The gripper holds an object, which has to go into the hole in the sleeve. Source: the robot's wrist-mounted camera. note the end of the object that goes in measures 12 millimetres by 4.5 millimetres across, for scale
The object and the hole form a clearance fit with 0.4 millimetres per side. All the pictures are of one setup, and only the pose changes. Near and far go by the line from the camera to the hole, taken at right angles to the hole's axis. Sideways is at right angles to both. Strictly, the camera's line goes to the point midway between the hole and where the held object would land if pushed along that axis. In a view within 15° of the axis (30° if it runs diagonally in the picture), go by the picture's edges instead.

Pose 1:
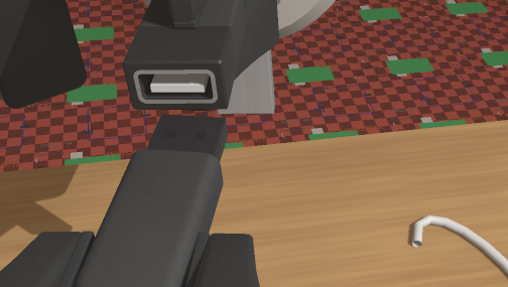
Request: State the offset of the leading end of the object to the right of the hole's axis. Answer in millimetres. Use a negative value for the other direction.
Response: 5.1
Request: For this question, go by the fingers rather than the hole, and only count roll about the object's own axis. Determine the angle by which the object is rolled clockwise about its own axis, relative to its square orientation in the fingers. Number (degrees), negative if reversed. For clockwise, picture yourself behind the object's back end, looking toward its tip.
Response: 0
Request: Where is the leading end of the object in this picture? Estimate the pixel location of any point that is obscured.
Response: [195, 125]
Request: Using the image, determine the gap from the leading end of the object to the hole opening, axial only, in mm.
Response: 0.7

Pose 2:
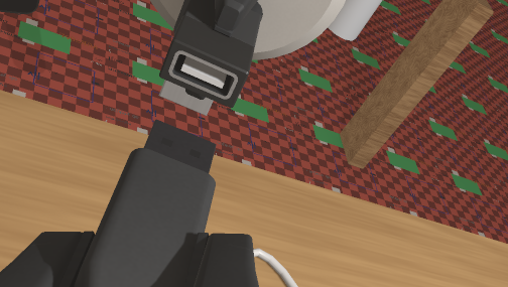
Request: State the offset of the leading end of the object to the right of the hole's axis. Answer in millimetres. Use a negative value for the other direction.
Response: 0.1
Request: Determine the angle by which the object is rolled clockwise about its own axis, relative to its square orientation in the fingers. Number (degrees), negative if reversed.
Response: 27
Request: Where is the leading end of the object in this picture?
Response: [182, 140]
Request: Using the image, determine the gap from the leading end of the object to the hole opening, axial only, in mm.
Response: 26.0

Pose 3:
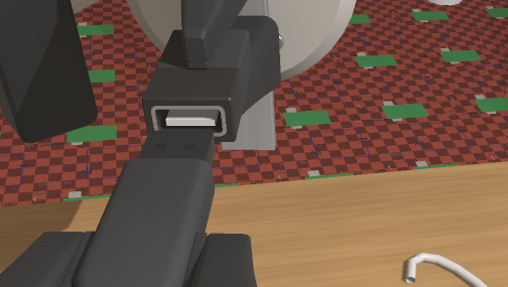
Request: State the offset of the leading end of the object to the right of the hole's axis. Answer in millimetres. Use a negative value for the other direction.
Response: 0.0
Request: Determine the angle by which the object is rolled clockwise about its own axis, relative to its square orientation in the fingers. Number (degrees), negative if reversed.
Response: 0
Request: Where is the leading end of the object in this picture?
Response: [182, 140]
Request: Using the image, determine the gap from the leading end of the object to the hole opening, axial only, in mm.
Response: 6.9

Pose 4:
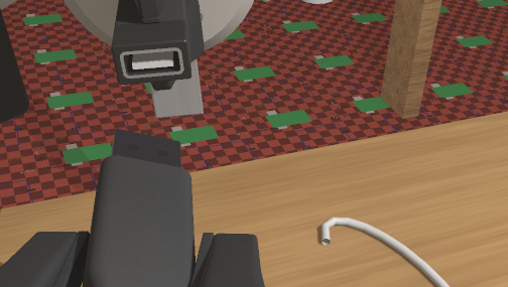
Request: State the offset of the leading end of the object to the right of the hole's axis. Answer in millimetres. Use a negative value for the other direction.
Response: -0.4
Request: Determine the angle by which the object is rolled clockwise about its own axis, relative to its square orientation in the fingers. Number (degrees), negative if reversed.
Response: 20
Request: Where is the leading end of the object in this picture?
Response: [146, 144]
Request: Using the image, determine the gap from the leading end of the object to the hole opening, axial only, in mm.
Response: 41.3

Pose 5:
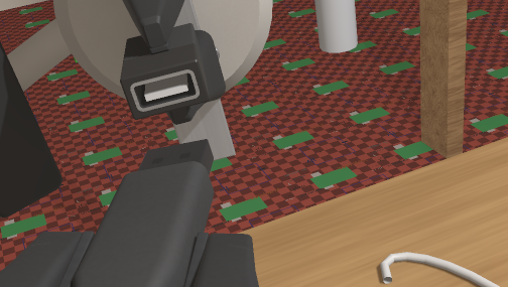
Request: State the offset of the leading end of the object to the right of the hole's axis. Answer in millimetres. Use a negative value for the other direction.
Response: 2.7
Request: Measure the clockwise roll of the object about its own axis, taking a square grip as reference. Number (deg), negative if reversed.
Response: -11
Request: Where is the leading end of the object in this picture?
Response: [180, 154]
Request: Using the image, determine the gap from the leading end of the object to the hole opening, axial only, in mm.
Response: 27.3

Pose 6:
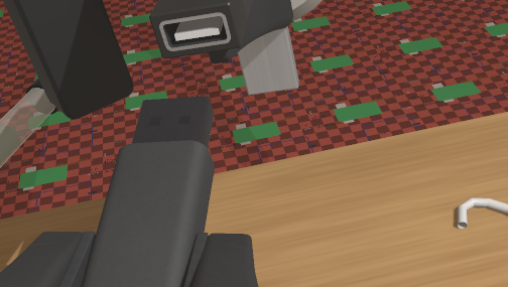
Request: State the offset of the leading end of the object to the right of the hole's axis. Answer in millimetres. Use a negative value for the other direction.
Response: 2.1
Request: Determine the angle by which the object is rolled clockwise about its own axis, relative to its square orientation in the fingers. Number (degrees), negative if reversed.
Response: -6
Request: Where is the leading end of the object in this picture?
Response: [178, 106]
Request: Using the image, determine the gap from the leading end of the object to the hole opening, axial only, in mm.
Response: 28.0

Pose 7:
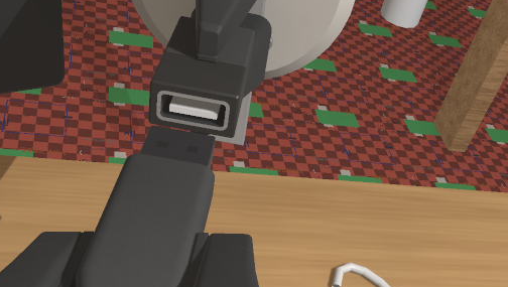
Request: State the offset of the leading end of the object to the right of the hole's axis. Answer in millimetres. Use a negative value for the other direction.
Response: -0.1
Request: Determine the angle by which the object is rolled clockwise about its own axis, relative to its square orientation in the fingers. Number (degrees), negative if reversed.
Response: 12
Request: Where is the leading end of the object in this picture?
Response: [182, 140]
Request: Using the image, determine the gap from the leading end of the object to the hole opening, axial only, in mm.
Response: 10.8

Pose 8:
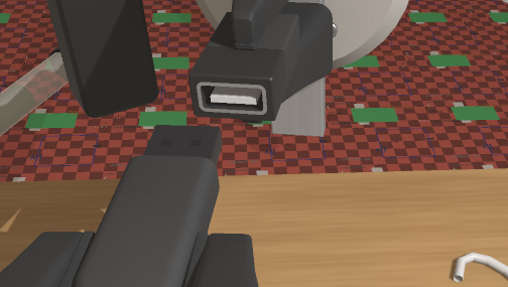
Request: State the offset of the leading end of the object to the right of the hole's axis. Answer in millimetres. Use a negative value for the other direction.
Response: -4.0
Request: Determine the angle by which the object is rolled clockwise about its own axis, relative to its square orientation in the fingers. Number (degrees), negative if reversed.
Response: 0
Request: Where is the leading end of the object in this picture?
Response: [189, 135]
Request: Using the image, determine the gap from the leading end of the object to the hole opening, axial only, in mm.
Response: 15.8
